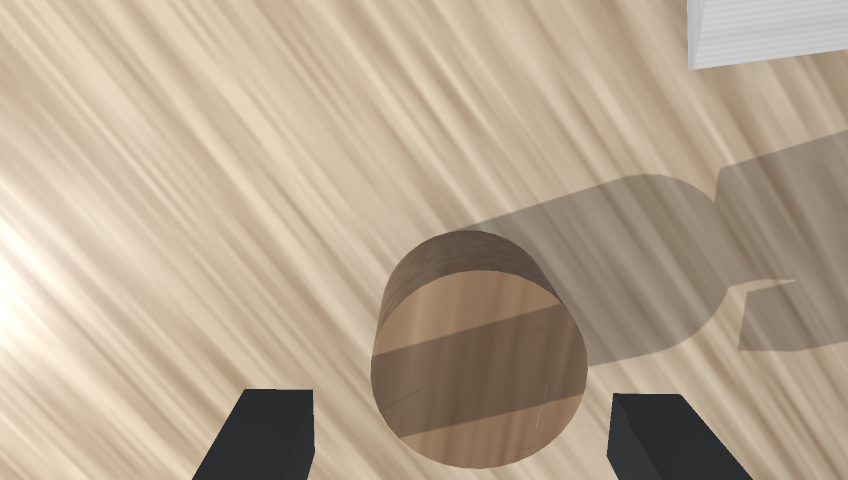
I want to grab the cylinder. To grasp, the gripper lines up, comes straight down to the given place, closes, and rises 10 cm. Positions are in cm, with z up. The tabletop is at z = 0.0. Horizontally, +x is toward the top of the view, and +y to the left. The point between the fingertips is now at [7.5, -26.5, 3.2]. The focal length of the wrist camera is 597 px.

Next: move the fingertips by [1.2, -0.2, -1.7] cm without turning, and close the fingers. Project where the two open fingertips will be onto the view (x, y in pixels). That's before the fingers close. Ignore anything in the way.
[333, 334] and [599, 338]

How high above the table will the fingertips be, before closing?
1.5 cm

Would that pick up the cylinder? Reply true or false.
true

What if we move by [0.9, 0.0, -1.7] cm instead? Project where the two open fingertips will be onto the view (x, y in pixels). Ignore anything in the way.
[324, 349] and [590, 352]

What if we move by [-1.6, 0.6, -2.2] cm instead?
[308, 430] and [554, 433]
